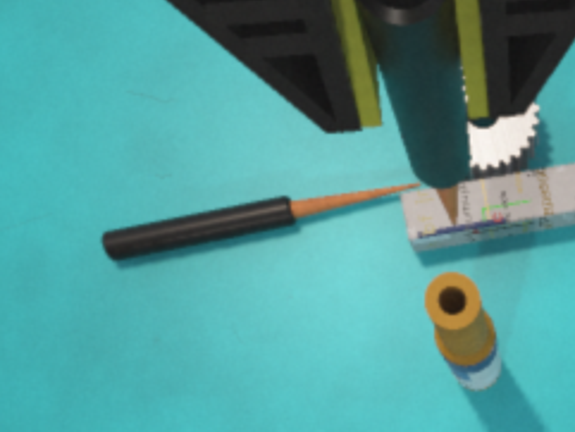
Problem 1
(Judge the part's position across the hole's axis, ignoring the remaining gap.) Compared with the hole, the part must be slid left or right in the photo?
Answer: Left
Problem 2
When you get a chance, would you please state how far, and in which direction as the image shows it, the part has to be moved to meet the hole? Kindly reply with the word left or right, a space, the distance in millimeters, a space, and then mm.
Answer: left 3 mm
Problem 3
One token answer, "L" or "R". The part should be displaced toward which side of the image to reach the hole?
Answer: L
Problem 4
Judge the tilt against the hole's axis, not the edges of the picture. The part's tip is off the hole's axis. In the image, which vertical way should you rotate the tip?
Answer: Down
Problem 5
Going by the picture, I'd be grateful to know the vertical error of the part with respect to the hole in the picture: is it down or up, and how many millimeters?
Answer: Up, 9 mm
